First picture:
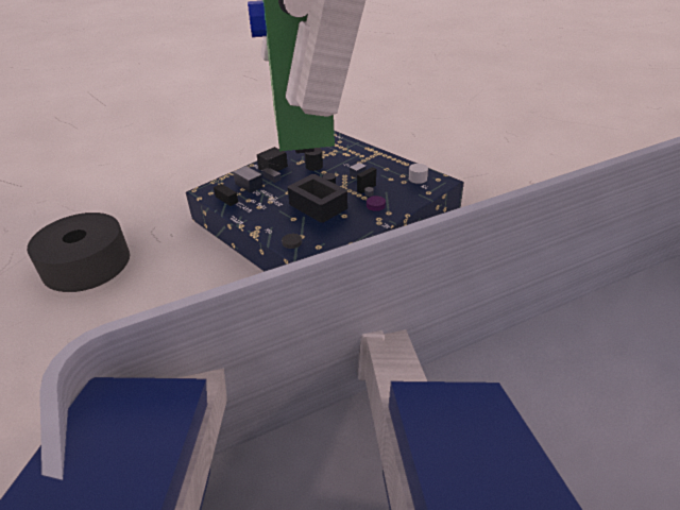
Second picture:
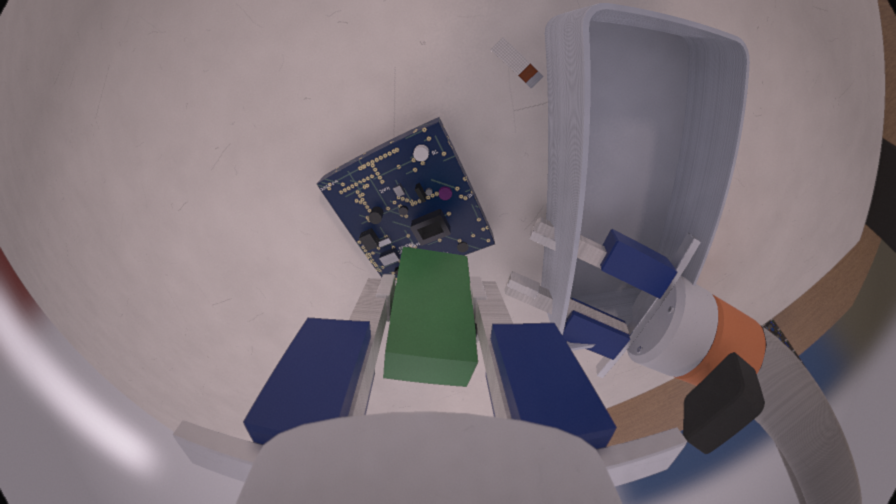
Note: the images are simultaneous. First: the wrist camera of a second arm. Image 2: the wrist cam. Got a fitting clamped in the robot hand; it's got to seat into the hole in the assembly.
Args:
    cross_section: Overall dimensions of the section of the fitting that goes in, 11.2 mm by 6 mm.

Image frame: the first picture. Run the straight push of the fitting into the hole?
No. Twist the fitting 35 deg counterclockwise, as seen from its back end. Move the fitting 3.6 mm right and 3.0 mm to the far side. Then guide it straight in.

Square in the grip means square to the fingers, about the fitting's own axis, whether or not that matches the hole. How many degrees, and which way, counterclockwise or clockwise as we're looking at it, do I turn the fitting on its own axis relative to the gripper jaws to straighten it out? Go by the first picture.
8 degrees counterclockwise

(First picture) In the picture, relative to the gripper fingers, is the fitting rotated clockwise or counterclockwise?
It's rotated clockwise.
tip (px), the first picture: (303, 145)
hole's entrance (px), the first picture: (317, 188)
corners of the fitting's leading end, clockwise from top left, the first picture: (293, 139), (310, 137), (313, 151), (296, 153)
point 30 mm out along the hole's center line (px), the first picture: (311, 107)
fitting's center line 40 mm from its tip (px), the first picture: (294, 13)
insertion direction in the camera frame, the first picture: [0.05, 0.78, 0.62]
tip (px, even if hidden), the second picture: (432, 257)
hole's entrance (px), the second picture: (430, 230)
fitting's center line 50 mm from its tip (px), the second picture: (429, 334)
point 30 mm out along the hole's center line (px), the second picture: (427, 264)
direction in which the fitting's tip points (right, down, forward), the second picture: [-0.01, -0.57, 0.82]
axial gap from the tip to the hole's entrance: 18.4 mm
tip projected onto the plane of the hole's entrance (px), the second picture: (434, 237)
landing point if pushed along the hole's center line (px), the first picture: (307, 193)

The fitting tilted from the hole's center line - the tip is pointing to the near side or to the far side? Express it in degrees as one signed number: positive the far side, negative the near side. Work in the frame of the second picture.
0

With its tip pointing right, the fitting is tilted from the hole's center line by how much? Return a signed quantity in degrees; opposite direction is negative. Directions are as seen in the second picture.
-1

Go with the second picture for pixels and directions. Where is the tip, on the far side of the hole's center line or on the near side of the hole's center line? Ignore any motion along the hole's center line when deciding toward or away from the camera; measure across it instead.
far side

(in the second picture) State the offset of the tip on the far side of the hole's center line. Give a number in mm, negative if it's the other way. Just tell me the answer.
4.0
